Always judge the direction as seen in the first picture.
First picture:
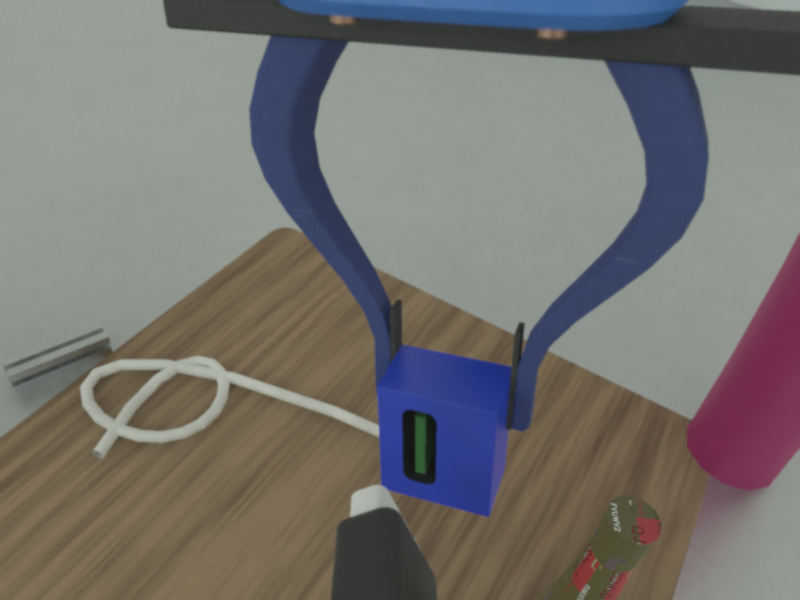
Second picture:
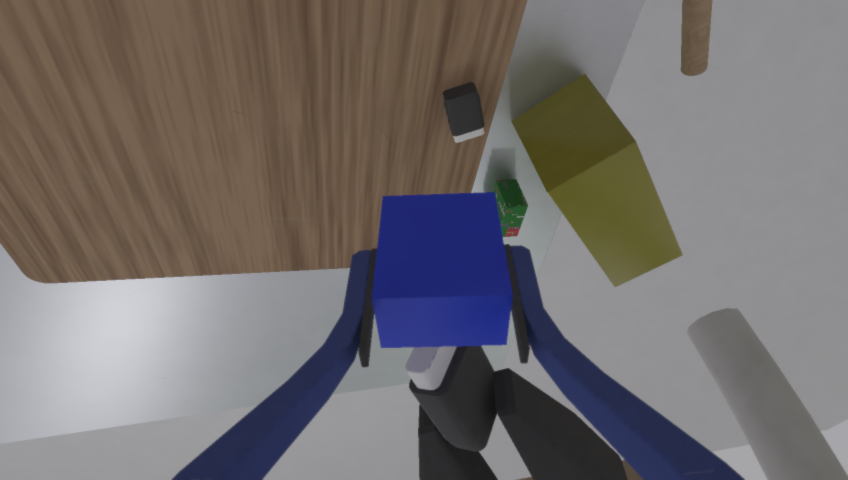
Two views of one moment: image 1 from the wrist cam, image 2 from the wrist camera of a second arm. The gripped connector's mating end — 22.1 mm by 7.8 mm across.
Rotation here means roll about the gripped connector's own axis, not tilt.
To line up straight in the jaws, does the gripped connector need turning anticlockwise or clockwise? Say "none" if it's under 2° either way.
clockwise

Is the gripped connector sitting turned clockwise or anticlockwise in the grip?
anticlockwise
